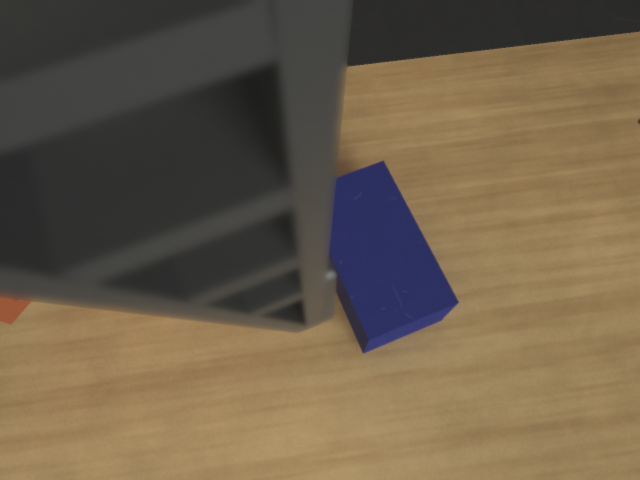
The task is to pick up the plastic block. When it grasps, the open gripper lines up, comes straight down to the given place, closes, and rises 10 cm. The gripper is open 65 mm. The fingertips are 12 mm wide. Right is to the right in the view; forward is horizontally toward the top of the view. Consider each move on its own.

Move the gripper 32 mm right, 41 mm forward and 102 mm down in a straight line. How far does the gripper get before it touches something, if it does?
About 108 mm

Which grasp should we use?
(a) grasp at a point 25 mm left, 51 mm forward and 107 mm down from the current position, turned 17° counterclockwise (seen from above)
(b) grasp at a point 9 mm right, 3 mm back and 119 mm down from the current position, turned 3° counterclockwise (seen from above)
(a)

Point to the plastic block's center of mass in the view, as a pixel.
[373, 257]

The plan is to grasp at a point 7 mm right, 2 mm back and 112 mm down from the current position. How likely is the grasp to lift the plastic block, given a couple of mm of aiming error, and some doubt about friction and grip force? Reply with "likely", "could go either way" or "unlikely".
could go either way

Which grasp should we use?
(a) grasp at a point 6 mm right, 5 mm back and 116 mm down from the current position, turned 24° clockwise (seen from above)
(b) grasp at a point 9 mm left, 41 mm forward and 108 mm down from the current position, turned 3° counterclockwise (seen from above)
(b)

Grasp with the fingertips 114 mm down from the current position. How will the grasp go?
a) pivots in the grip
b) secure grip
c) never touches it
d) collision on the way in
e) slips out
b

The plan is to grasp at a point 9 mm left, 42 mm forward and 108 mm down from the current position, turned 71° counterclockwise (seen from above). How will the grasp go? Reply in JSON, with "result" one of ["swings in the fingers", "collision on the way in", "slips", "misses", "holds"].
{"result": "collision on the way in"}

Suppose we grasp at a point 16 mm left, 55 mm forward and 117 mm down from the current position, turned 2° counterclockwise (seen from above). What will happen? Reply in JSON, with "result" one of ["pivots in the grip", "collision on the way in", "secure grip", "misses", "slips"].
{"result": "secure grip"}

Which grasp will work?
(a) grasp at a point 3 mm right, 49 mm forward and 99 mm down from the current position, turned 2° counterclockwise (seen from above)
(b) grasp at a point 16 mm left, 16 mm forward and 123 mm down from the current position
(b)
